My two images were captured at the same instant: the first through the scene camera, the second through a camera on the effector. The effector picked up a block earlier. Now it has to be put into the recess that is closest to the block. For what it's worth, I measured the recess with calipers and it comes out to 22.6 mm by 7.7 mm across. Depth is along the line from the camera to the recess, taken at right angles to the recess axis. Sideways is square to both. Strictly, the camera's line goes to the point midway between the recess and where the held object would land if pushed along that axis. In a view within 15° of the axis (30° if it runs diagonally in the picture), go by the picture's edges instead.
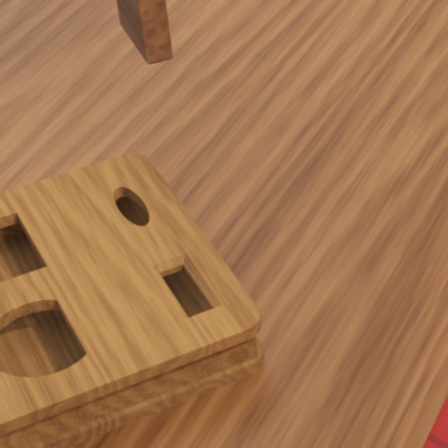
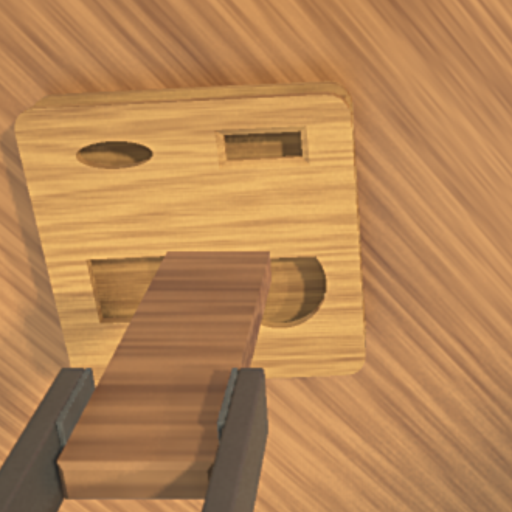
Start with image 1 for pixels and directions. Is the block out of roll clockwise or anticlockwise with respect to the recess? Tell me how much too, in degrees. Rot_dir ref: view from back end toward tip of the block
clockwise, 3°
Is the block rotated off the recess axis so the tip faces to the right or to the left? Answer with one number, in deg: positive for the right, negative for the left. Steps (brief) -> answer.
Tip at x=146, y=43
10 mm back along its center line: x=141, y=8
If it were straight, that would be at x=141, y=8
The difference has a component of 0.0 px to the left
At about 4.12 px/mm, that's 0.0 / 4.12 = 0.0 mm
Its back end leans asin(0.0 / 10) = 0° that way
=> 0
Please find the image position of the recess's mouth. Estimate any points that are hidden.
x=185, y=285
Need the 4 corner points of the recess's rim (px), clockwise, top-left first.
x=158, y=267, x=182, y=259, x=212, y=303, x=188, y=312
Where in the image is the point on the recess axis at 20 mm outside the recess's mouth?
x=177, y=233
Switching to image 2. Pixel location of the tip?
x=220, y=264
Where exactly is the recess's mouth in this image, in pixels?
x=262, y=148
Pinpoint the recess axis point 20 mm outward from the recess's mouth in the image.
x=254, y=169
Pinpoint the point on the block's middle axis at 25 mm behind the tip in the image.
x=200, y=316
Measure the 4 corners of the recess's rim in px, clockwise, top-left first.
x=222, y=136, x=300, y=133, x=302, y=159, x=225, y=163
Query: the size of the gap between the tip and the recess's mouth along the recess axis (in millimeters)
82.5 mm
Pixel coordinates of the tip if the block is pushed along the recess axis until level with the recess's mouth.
x=262, y=151
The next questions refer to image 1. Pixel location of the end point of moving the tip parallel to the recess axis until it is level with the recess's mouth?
x=181, y=286
